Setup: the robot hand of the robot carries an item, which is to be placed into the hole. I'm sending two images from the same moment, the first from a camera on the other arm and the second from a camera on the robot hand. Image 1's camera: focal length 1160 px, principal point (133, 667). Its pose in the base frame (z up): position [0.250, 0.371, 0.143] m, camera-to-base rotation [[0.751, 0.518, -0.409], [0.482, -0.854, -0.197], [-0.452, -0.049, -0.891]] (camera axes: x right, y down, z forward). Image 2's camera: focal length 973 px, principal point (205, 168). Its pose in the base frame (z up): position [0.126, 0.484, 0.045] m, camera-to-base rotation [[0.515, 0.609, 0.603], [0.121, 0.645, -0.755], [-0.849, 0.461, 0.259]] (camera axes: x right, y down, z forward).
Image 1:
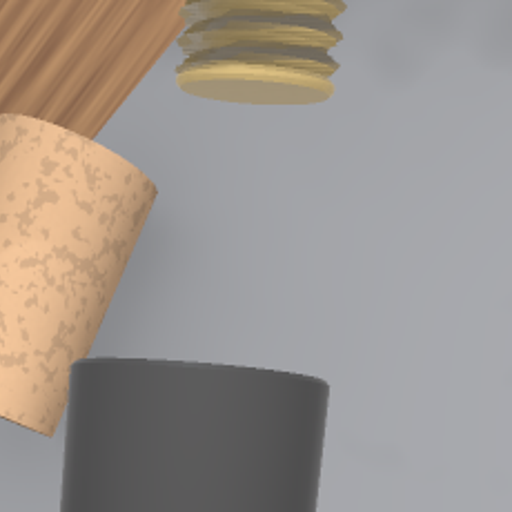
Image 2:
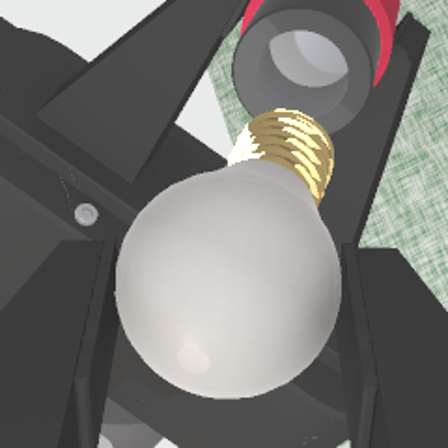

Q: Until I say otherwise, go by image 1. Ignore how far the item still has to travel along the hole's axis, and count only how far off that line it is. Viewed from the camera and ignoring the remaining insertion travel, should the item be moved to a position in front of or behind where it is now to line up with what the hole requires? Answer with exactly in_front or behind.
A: behind

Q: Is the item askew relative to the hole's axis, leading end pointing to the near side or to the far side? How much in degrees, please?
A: Far side, 8°

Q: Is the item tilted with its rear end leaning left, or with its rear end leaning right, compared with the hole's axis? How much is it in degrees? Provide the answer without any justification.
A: 0°
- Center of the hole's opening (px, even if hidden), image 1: (200, 371)
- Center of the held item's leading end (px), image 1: (254, 92)
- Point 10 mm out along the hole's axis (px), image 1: (212, 235)
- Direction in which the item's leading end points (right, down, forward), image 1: [-0.07, 0.95, 0.32]
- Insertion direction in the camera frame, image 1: [-0.08, 0.98, 0.19]
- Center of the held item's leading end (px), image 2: (288, 149)
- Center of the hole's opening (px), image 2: (301, 75)
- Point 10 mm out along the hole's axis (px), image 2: (290, 103)
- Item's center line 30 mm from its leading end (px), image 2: (215, 309)
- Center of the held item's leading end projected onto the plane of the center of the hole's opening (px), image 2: (310, 88)
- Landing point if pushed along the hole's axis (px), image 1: (227, 373)

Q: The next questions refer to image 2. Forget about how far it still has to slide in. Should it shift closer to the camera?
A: Yes

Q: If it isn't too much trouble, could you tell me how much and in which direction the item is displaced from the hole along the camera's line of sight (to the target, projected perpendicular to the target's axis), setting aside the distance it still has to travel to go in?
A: 1 mm away from the camera

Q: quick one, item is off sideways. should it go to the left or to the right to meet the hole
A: to the left

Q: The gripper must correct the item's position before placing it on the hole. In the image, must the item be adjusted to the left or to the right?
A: To the left
